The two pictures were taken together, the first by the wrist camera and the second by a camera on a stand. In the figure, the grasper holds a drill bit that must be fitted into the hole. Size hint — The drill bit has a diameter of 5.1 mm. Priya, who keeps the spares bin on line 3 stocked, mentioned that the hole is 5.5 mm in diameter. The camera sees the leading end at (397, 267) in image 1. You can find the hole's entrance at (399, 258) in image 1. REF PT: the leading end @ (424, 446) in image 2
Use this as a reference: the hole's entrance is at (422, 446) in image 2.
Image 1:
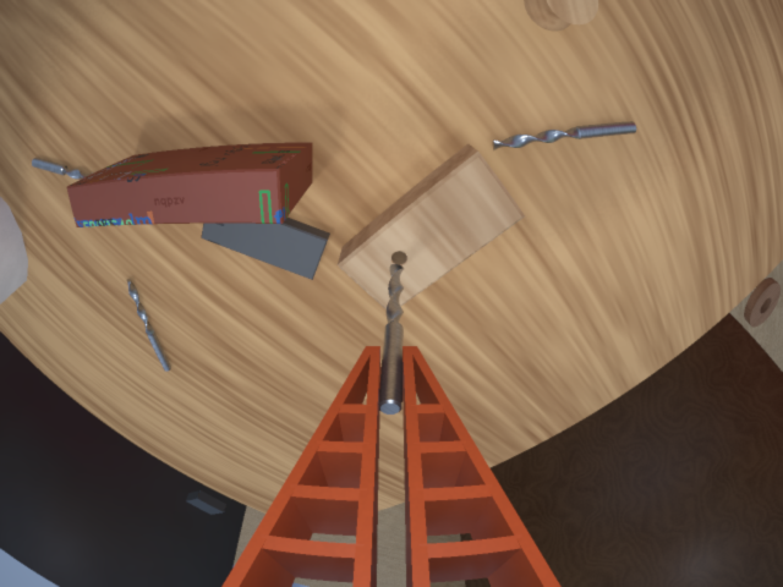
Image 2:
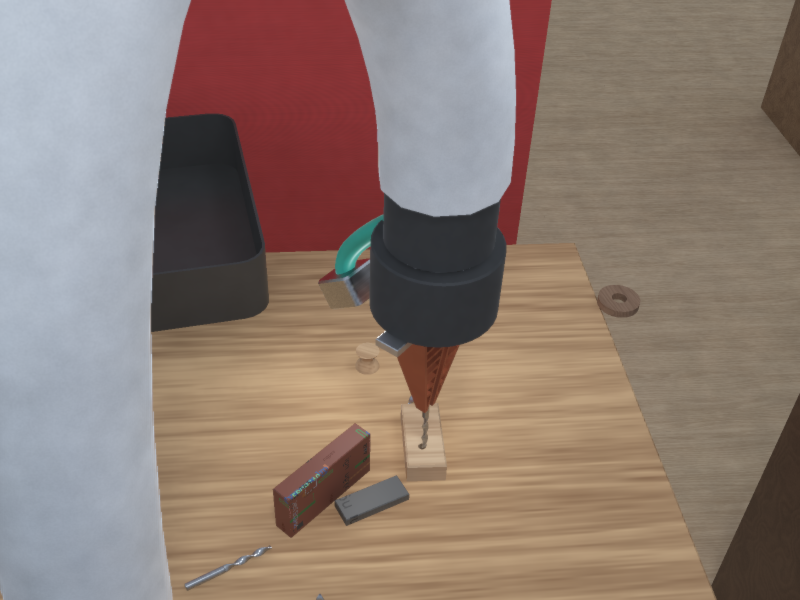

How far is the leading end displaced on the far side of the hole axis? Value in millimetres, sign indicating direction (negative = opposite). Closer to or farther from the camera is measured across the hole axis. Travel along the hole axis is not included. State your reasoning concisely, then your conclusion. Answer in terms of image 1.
Image 1: leading end at (397, 267), hole at (399, 258)
Image 2: leading end at (424, 446), hole at (422, 446)
Let g be the gap along the axis, d the offset away from image 1's camera, and s the offset to the right in image 1
s ≈ -0.8 mm
In image 1 it looks 3.0 mm out along the axis: 0.46 g + 0.89 d + 0.01 s = 3.0
In image 2 it looks 0.1 mm out along the axis: 0.65 g - 0.39 d + 0.65 s = 0.1
Solving: g = 2.3 mm, d = 2.2 mm
=> 2.2
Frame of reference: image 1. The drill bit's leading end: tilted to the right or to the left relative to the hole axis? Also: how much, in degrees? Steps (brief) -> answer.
Leading end at (397, 267)
50 mm back along its center line: (392, 369)
If it were straight, that would be at (399, 369)
The difference has a component of 7.8 px to the left
At about 4.2 px/mm, that's 7.8 / 4.2 = 1.9 mm
Its back end leans asin(1.9 / 50) = 2° that way, so its leading end points to the right
=> Right, 2 degrees
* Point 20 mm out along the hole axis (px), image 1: (400, 288)
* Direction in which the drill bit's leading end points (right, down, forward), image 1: [0.04, -0.55, 0.84]
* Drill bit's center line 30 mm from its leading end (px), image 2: (425, 420)
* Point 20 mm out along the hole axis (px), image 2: (423, 428)
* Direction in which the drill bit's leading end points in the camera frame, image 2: [-0.01, 0.74, 0.67]
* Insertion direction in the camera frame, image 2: [-0.03, 0.76, 0.65]
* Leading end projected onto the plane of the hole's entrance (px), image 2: (423, 448)
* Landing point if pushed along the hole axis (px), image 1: (397, 264)
